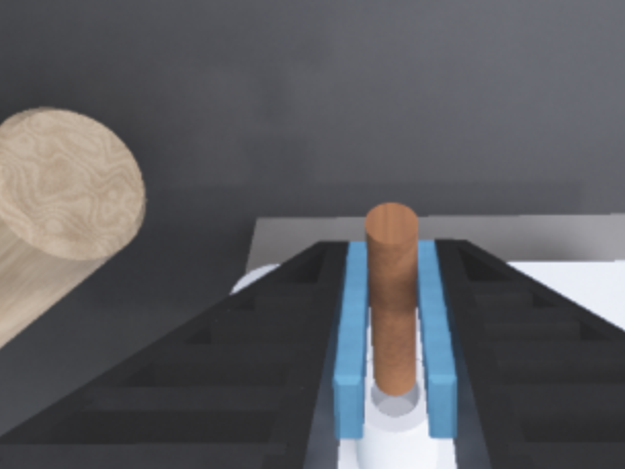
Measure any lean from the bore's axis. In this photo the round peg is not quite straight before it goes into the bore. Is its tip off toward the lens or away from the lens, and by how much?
Away from the lens, 2°

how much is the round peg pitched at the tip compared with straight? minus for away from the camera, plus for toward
-2°
